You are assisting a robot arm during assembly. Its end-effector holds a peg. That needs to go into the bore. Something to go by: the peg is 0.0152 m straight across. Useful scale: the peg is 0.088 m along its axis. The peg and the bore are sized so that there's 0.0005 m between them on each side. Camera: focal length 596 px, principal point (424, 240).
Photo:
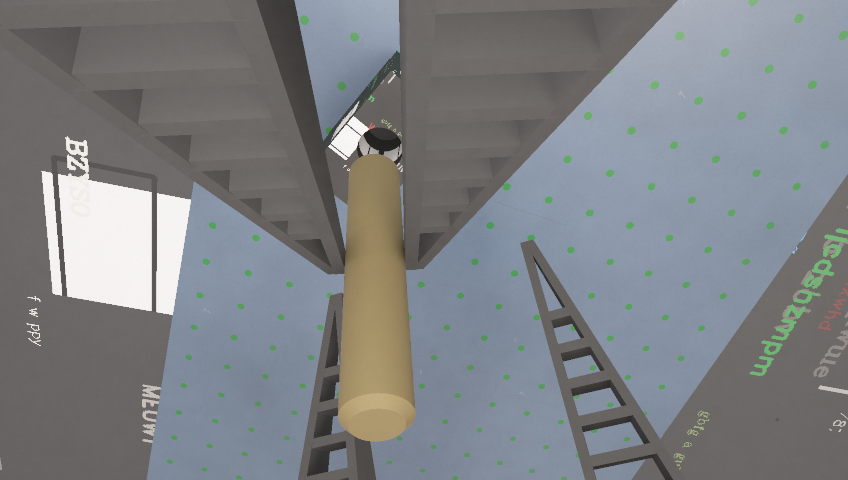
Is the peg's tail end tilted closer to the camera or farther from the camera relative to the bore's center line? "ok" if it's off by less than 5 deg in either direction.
farther
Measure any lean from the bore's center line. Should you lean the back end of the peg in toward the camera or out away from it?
toward
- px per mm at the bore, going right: 2.9
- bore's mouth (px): (379, 149)
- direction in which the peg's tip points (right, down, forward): [-0.07, -0.64, 0.76]
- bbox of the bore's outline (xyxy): [357, 127, 402, 171]
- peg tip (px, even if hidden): (374, 171)
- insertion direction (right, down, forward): [0.01, -0.47, 0.88]
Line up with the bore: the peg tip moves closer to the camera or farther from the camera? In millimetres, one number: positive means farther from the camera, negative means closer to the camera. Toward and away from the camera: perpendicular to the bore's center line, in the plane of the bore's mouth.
3
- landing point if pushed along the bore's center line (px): (381, 141)
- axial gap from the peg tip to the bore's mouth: 29 mm
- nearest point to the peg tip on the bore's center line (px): (372, 181)
